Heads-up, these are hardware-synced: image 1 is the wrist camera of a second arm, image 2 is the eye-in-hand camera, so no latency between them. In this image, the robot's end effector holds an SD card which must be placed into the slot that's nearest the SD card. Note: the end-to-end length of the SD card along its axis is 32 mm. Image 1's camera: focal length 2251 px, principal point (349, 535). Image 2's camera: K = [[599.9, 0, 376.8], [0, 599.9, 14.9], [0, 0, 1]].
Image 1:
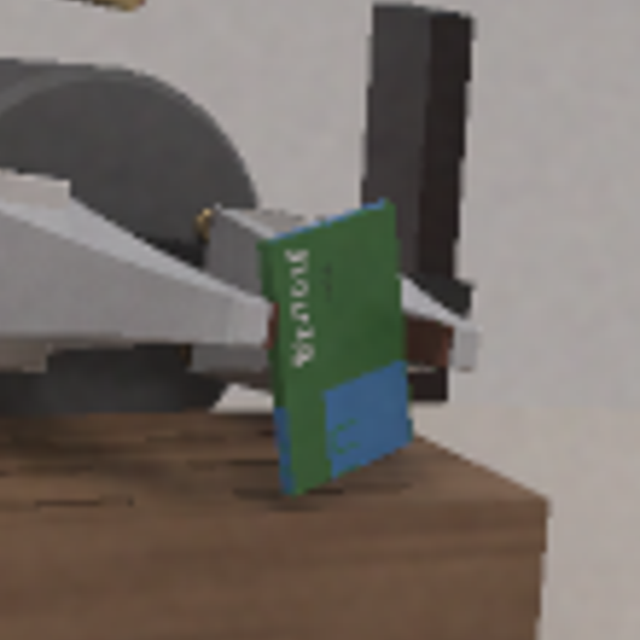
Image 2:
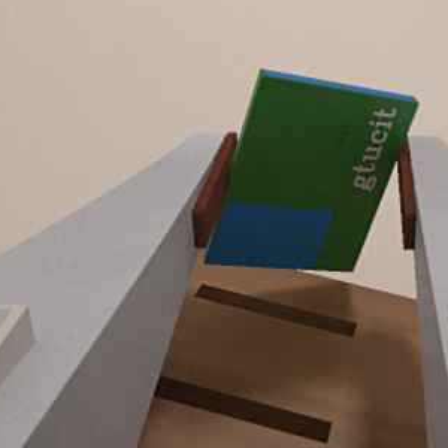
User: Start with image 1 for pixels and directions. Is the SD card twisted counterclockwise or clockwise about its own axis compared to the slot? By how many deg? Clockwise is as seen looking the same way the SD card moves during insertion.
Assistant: counterclockwise, 26°
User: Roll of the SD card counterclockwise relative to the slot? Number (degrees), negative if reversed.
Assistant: +26
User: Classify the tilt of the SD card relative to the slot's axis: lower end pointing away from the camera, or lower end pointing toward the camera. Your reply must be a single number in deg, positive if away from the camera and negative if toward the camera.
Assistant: +5
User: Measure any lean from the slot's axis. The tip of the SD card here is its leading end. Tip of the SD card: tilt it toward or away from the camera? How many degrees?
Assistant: Toward, 5°
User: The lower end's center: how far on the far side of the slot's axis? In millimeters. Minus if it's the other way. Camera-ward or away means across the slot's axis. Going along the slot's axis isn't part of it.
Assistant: -3.8
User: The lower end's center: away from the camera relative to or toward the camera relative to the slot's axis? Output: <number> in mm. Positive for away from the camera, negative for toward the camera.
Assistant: -3.8
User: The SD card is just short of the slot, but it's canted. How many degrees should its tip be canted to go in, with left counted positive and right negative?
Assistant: +8°
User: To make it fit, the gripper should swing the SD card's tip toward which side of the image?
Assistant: Left
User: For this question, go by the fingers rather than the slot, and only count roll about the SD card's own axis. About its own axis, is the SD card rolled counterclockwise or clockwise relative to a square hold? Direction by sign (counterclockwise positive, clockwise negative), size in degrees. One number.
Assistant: +17
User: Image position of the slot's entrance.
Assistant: (324, 491)
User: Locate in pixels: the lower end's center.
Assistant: (349, 468)
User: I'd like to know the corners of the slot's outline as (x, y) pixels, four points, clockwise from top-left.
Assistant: (231, 492), (405, 484), (414, 489), (239, 498)
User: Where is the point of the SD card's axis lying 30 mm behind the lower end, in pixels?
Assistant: (328, 237)
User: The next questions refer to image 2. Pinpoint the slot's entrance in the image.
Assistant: (275, 309)
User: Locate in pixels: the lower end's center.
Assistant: (280, 264)
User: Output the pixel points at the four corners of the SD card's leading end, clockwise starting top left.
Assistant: (203, 255), (349, 264), (352, 273), (203, 265)
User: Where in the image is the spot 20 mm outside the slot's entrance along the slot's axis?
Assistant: (291, 194)
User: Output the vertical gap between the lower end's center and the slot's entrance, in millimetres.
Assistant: 4.1 mm
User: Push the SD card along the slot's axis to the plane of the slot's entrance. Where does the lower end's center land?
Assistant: (277, 286)
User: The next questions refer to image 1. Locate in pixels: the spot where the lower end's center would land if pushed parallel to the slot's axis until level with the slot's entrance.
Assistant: (347, 499)
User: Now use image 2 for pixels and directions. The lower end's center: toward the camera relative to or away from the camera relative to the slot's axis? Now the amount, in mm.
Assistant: away, 4.9 mm
